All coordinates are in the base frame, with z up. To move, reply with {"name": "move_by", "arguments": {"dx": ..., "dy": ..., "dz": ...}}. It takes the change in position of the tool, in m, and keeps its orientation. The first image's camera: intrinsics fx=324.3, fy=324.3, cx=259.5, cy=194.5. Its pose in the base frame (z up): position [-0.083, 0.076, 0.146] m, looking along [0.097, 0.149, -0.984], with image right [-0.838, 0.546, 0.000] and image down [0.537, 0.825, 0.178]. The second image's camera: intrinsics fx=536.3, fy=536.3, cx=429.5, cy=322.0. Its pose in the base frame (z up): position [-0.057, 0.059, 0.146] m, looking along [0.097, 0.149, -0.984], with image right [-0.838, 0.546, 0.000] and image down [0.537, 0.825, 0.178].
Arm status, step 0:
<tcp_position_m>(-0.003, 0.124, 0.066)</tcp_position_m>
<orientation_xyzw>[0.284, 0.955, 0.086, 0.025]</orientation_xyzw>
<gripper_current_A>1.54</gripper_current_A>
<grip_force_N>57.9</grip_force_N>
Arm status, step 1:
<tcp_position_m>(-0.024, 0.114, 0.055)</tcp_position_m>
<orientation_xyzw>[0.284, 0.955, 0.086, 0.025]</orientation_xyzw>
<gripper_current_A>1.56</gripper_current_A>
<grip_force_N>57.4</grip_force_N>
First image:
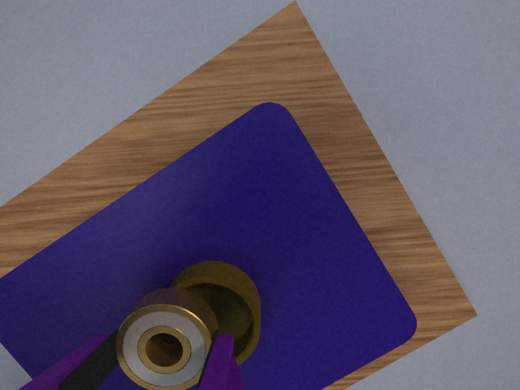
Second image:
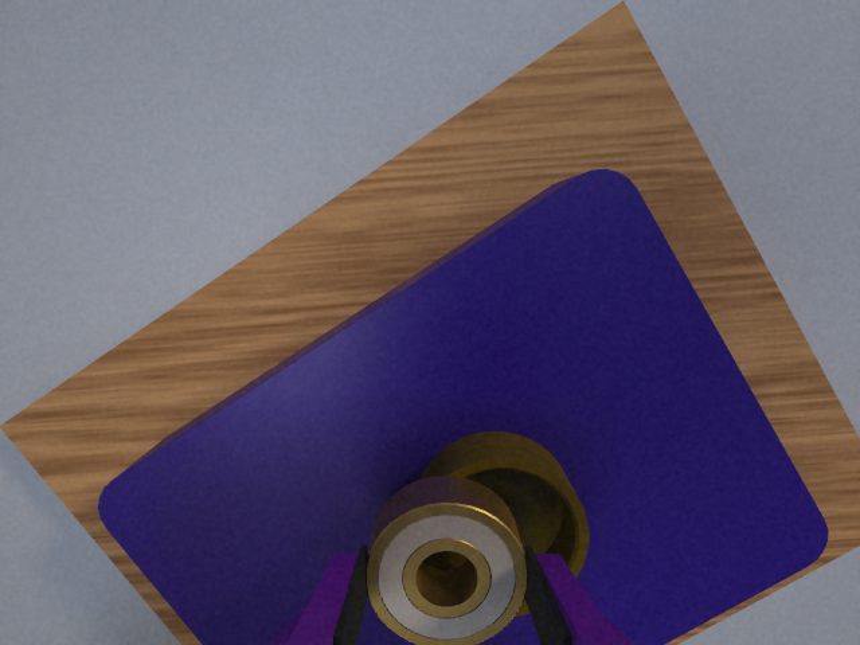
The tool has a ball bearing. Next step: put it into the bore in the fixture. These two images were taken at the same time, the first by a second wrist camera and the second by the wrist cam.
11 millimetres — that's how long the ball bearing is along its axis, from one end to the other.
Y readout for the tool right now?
0.114
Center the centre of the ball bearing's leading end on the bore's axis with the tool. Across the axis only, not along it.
{"name": "move_by", "arguments": {"dx": -0.010, "dy": 0.005, "dz": 0.000}}
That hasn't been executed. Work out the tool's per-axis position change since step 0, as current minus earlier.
(-0.021, -0.010, -0.011)
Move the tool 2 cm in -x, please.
{"name": "move_by", "arguments": {"dx": -0.020, "dy": 0.000, "dz": 0.000}}
